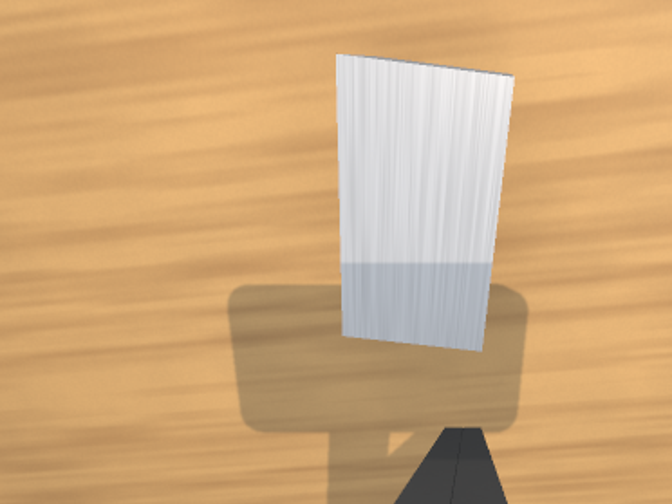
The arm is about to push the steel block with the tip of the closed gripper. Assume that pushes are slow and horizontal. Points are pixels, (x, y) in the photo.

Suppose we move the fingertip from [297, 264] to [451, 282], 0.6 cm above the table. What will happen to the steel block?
It slides, and turns counterclockwise by about 45° (seen from above).
